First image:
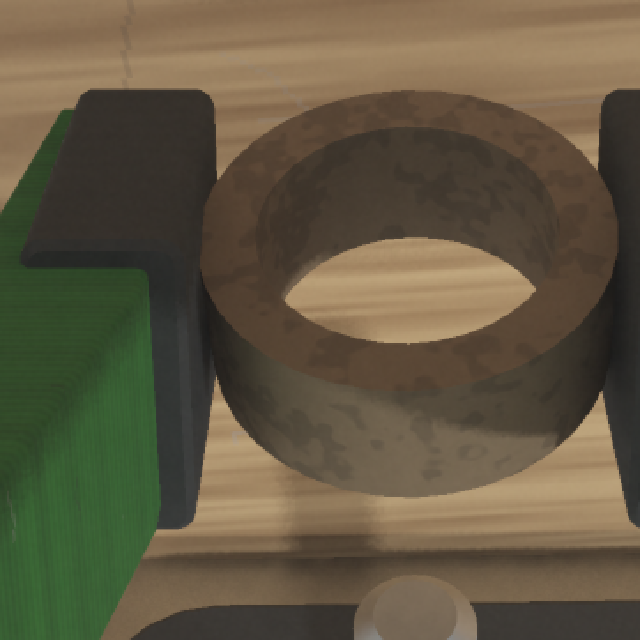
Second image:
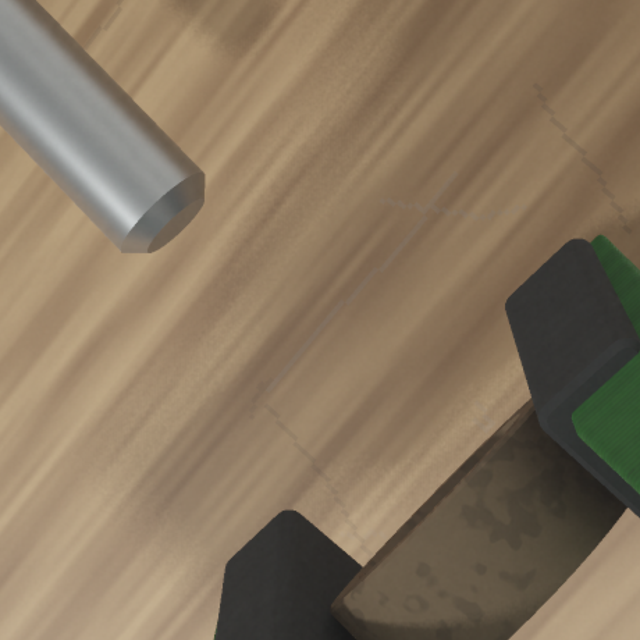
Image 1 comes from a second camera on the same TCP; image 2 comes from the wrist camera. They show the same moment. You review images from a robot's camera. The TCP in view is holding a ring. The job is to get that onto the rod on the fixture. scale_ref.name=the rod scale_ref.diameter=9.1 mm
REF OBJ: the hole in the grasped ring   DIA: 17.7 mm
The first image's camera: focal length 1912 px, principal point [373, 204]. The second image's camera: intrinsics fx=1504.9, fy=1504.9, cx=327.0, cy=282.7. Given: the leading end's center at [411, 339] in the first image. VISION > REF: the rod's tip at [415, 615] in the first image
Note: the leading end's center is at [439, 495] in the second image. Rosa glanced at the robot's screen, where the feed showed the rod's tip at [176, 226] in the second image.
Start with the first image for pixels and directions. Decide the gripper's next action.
It's lined up and straight, so slide it straight on.
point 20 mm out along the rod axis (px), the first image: [413, 443]
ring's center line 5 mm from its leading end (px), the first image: [409, 284]
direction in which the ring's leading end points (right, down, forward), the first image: [0.04, 0.71, 0.70]
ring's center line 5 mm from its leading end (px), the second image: [485, 541]
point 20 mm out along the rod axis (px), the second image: [352, 408]
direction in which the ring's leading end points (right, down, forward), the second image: [-0.71, -0.70, 0.11]
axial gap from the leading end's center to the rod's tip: 29.4 mm
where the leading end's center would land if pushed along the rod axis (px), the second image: [179, 225]
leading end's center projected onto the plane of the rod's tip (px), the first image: [414, 608]
